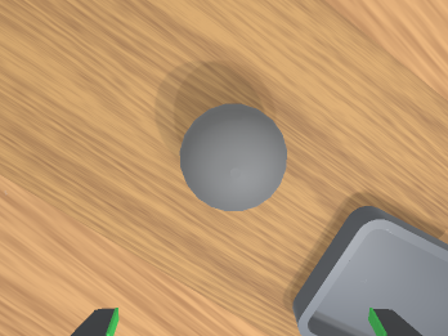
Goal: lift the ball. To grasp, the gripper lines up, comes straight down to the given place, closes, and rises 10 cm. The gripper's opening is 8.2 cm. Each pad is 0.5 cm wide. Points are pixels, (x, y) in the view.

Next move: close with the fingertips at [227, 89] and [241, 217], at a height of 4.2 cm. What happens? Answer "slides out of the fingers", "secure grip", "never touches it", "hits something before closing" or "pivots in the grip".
secure grip
